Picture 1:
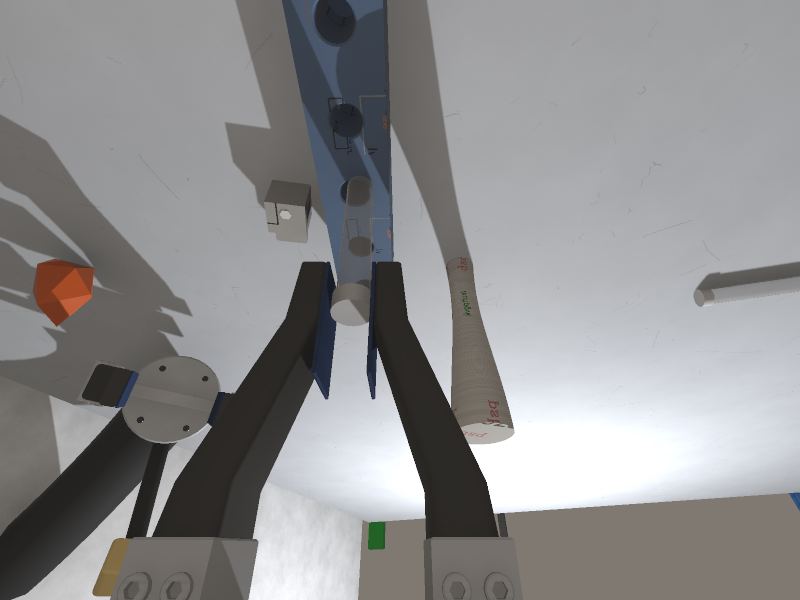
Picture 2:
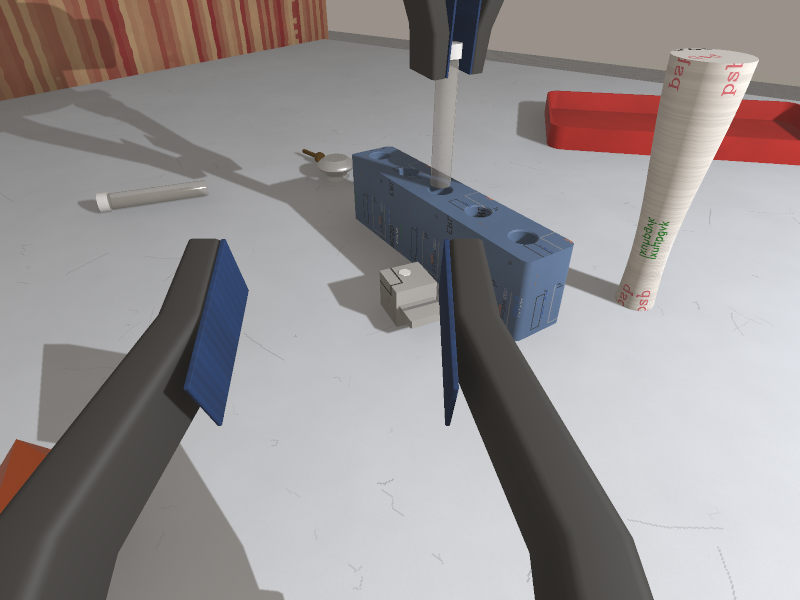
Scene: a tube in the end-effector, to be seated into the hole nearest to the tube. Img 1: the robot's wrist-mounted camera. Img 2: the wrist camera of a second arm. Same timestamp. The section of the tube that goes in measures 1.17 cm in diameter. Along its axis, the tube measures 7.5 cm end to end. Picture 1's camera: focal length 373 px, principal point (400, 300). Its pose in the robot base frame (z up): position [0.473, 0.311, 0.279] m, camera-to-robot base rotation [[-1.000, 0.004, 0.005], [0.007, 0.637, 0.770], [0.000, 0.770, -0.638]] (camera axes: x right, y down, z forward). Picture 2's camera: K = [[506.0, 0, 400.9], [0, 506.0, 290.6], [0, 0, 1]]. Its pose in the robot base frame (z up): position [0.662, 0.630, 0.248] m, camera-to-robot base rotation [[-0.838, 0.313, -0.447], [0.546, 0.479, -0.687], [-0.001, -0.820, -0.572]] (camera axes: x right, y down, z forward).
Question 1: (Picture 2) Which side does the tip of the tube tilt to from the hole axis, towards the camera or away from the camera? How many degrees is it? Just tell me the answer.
Towards, 2°
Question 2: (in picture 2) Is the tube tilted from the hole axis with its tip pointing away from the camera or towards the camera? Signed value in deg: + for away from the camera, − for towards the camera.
-2
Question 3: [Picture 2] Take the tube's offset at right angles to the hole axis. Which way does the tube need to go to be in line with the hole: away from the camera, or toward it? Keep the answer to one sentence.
It needs to go toward the camera.
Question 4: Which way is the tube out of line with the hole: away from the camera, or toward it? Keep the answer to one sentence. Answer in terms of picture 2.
It is out of line away from the camera.
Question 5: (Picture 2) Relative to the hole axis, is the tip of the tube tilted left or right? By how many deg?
Left, 1°
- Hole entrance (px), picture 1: (354, 193)
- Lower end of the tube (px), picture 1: (360, 186)
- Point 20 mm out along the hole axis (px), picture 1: (350, 220)
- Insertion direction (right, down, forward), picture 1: [0.00, -0.77, 0.64]
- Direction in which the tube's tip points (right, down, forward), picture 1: [-0.03, -0.76, 0.65]
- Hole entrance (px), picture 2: (440, 189)
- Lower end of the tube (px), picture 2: (440, 185)
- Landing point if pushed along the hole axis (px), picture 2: (440, 185)
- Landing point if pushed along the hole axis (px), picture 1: (360, 185)
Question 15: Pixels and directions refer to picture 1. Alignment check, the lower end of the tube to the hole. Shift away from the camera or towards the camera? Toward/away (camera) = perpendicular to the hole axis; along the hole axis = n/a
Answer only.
Away
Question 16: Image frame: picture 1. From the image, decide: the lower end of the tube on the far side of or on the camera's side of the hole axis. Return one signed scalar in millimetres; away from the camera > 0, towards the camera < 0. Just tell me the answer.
-4.9
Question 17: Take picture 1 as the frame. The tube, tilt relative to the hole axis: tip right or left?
Left
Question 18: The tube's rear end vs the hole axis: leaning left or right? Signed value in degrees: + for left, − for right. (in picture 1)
-2
